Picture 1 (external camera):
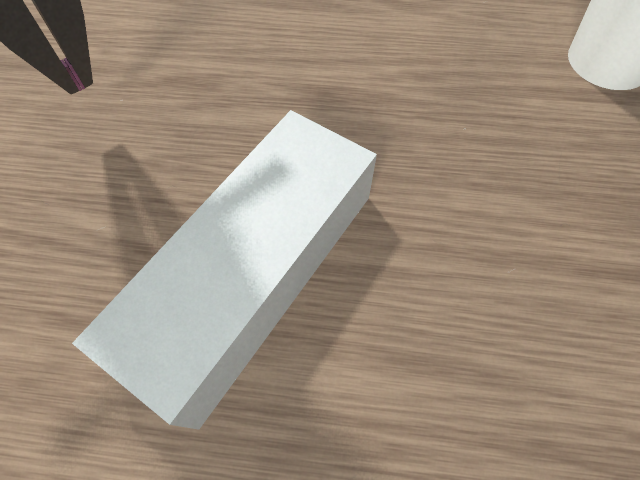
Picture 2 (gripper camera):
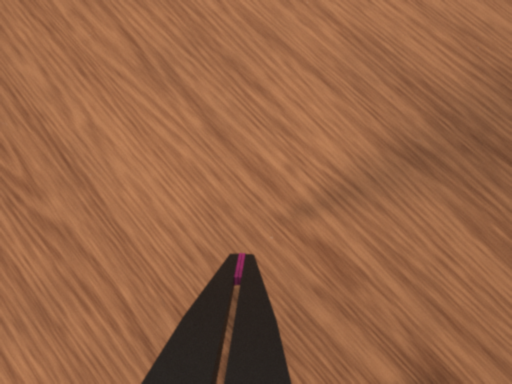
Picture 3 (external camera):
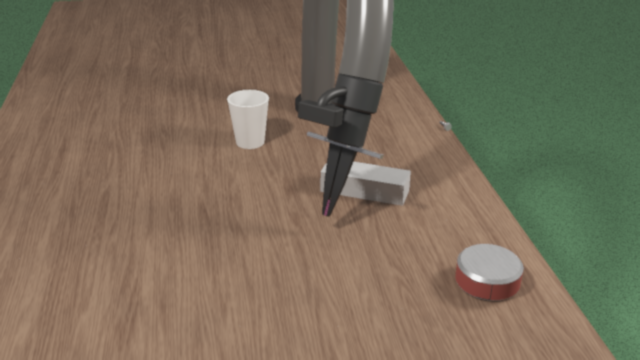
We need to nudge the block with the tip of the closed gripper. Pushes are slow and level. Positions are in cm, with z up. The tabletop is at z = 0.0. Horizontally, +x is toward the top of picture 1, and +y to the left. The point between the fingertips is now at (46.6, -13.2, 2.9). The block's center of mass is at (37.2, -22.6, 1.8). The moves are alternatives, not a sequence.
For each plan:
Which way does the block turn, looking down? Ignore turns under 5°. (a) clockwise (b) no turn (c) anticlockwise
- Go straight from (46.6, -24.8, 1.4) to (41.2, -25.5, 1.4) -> a
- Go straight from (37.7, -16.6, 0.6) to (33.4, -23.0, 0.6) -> c
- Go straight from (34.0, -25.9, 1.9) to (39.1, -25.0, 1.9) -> c
